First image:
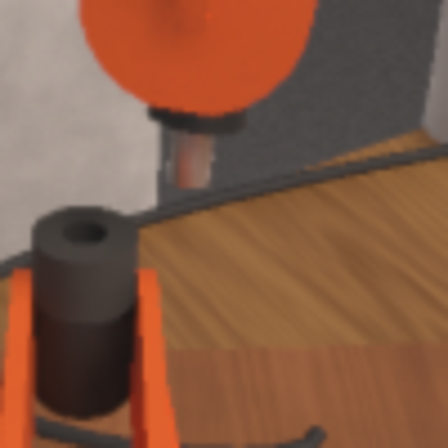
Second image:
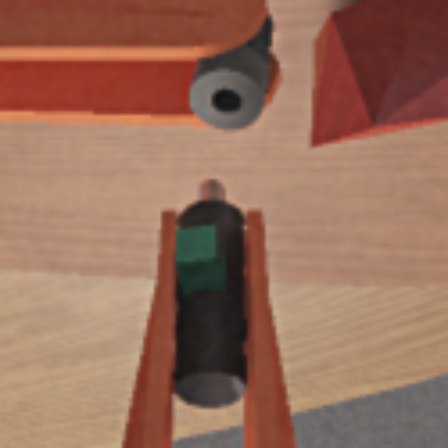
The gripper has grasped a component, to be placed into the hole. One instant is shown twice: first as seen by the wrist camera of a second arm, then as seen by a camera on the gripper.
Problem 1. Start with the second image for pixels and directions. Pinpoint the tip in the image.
(211,188)
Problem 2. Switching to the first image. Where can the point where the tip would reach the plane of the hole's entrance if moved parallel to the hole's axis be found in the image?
(183,250)
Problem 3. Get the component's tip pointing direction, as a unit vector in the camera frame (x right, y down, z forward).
[-0.07, 0.93, 0.37]
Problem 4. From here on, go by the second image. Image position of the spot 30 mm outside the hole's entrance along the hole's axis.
(202,228)
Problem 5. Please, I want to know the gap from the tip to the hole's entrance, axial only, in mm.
9.1 mm
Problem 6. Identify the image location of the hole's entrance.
(226,101)
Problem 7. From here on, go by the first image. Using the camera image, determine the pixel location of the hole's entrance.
(85,233)
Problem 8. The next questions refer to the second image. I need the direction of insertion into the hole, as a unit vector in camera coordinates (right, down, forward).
[0.20, -0.62, 0.76]
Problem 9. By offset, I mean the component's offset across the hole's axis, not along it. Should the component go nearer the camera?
Yes
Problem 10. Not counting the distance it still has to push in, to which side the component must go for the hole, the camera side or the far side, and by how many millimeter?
To the camera side, 11.8 mm.
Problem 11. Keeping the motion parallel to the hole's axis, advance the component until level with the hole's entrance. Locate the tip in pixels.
(218,153)
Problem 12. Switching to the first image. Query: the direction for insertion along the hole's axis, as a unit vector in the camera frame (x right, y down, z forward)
[0.03, 0.88, 0.47]
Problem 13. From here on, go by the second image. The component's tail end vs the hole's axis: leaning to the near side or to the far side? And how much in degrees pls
Far side, 2.7°
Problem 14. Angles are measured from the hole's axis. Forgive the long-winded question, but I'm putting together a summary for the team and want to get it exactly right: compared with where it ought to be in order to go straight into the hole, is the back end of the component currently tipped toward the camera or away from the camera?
Away
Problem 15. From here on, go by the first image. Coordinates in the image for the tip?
(187,181)
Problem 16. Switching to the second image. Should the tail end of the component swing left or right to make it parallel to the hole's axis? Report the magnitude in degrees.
Left, 7.9°
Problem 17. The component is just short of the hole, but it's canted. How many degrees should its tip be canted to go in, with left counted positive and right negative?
-7.9°
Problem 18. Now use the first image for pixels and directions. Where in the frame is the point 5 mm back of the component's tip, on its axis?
(193,138)
